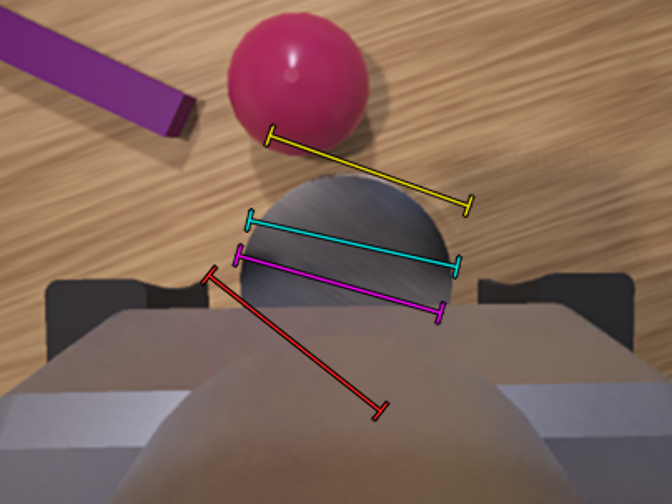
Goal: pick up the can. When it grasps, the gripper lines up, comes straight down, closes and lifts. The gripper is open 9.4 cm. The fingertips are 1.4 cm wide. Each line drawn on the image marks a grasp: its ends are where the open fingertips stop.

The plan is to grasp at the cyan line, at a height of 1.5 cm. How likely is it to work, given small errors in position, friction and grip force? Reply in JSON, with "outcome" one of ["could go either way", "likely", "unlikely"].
{"outcome": "likely"}
